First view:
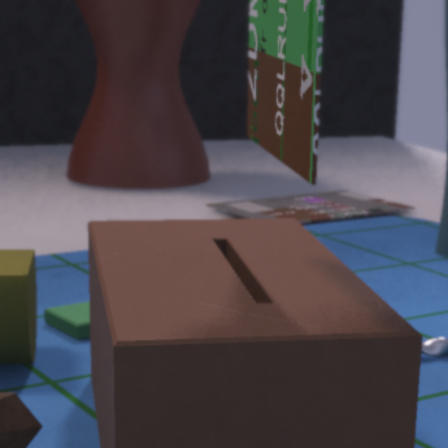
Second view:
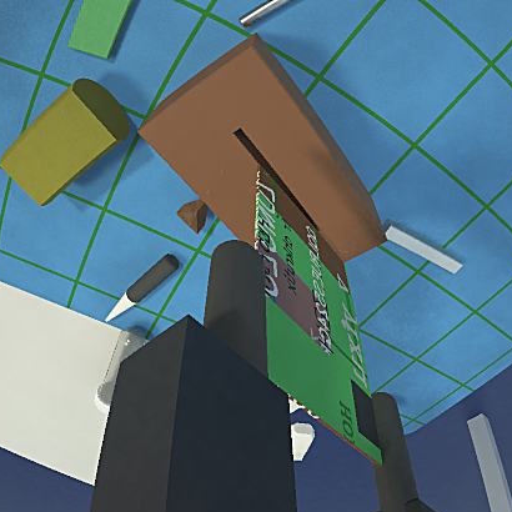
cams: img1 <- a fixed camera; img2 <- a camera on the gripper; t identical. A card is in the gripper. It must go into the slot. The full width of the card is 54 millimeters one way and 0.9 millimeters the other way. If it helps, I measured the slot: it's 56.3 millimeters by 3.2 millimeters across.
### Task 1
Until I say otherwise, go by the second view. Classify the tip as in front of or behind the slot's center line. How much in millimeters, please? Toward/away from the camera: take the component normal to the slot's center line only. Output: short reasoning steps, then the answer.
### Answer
The second view: tip at [305, 218], slot at [279, 183]
The first view: tip at [277, 158], slot at [240, 266]
Let g be the gap along the axis, d the offset away from the second view's camera, and s the offset to the right in the second view
s ≈ 8.6 mm
In the second view it looks 12.7 mm out along the axis: 0.44 g + 0.9 d - 0.05 s = 12.7
In the first view it looks 22.2 mm out along the axis: 0.97 g - 0.23 d - 0.08 s = 22.2
Solving: g = 24.2 mm, d = 2.7 mm
=> behind, 2.7 mm
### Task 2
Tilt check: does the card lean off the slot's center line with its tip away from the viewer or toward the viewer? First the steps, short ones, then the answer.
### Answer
If it were straight, the card would be seen about 31° from end-on
It's seen about 33° from end-on
Its tail end leans 33 - 31 = 2° away from the viewer, so its tip points toward the viewer
=> toward
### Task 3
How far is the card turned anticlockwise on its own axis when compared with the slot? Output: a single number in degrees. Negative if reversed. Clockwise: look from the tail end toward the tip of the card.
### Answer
2
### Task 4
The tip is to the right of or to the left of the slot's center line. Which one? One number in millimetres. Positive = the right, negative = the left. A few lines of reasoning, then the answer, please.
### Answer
Tip at [305, 218], slot at [279, 183]
Gap along the axis ≈ 24.2 mm
Pushed straight in, it lands at [301, 188]
Its miss has a component of 21.6 px to the right
Scale that way ≈ 2.52 px/mm
Offset = 21.6 / 2.52 = 8.6 mm
=> 8.6
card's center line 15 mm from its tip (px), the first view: [280, 83]
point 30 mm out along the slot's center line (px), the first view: [243, 125]
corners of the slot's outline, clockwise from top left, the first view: [213, 238], [226, 238], [273, 302], [257, 302]
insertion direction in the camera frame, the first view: [-0.03, 0.95, 0.30]
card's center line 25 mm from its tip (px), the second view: [310, 260]
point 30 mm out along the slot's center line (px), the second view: [281, 221]
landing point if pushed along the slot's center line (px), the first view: [274, 273]
